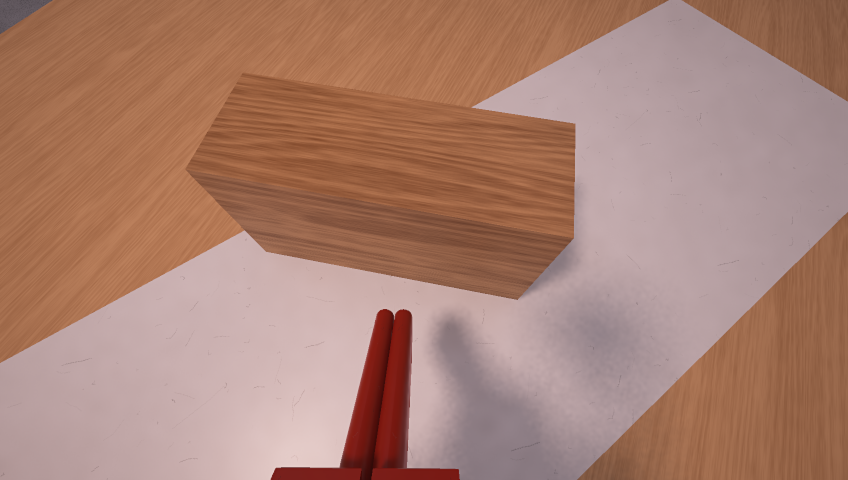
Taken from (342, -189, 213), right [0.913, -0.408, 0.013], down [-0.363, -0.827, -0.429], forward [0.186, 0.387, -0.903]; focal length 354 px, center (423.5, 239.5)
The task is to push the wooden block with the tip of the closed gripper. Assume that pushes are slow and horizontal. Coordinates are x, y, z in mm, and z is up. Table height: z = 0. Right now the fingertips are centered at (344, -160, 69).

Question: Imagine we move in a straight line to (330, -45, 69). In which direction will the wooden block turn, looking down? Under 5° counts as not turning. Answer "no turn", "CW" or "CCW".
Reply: CW

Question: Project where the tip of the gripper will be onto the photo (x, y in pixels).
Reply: (285, 137)

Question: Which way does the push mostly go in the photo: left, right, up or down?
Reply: up

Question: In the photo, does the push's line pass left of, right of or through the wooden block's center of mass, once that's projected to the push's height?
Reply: Left of it

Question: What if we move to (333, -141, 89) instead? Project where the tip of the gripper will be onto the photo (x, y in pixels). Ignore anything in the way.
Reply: (344, 285)

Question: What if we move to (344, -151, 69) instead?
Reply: (386, 313)

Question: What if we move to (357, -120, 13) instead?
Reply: (395, 278)

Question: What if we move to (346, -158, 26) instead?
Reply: (401, 345)
